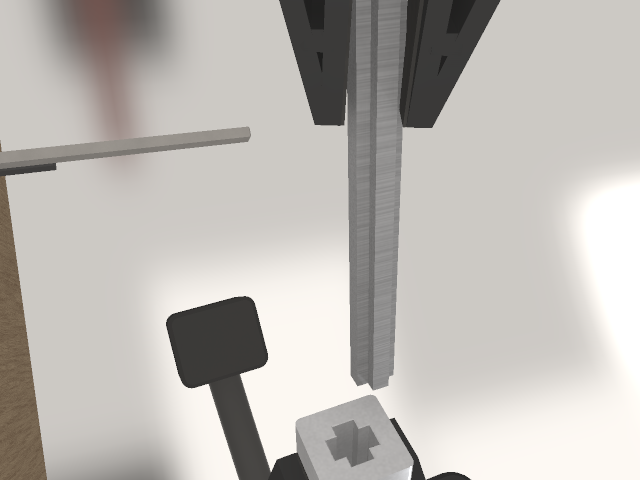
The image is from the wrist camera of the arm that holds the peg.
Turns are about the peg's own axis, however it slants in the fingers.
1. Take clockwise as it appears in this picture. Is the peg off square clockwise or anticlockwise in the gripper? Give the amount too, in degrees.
21° anticlockwise

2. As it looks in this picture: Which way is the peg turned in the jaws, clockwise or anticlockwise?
anticlockwise
